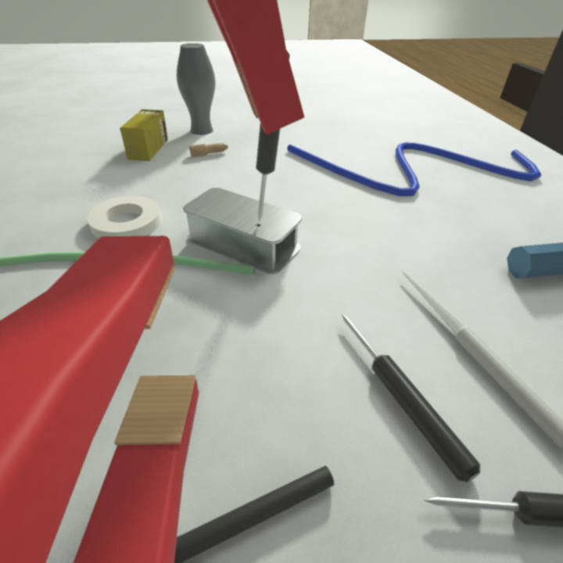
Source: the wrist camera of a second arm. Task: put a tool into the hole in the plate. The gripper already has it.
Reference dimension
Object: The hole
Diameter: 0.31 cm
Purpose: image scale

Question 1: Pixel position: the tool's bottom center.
[259, 221]

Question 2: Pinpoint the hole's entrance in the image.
[258, 225]

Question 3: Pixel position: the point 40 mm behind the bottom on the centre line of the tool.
[267, 153]

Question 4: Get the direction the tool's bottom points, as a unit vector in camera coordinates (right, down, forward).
[-0.13, 0.72, 0.68]

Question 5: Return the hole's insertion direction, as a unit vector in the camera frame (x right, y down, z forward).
[-0.02, 0.75, 0.66]

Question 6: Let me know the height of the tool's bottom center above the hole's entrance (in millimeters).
2.1 mm

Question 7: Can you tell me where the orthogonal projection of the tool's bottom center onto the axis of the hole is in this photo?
[257, 222]

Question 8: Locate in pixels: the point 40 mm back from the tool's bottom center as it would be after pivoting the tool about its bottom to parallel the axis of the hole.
[258, 151]

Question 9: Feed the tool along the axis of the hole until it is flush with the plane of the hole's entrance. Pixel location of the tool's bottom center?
[259, 224]

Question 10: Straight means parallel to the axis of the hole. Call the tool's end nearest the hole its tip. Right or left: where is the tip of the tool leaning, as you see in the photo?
left
